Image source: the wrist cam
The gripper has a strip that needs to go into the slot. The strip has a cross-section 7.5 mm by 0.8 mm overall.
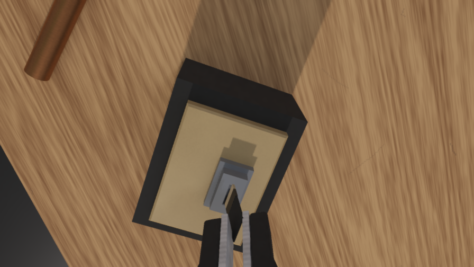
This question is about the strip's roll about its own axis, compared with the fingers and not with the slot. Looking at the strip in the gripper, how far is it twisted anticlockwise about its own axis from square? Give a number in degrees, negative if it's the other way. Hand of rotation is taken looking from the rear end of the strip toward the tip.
-31

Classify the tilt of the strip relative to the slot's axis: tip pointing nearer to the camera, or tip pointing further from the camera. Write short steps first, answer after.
If it were straight, the strip would be seen about 30° from end-on
It's seen about 23° from end-on
Its rear end leans 30 - 23 = 7° nearer to the camera, so its tip points further from the camera
Answer: further

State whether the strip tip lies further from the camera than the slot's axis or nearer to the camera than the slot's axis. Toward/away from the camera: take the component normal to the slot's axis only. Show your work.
Tip at [229, 194], slot at [228, 195]
Gap along the axis ≈ 11.9 mm
Pushed straight in, it lands at [229, 177]
Its miss has a component of 17.5 px nearer to the camera
Scale that way ≈ 2.42 px/mm
Offset = 17.5 / 2.42 = 7.2 mm
Answer: nearer

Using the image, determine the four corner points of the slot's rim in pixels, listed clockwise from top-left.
[230, 185], [234, 186], [226, 205], [222, 204]

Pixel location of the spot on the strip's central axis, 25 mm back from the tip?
[238, 228]

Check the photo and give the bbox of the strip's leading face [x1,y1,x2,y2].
[224, 183, 234, 204]

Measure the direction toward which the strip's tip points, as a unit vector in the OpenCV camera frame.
[-0.11, -0.23, 0.97]

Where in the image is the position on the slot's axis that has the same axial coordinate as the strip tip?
[228, 212]

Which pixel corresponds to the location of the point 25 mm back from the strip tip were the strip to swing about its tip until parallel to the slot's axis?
[230, 239]
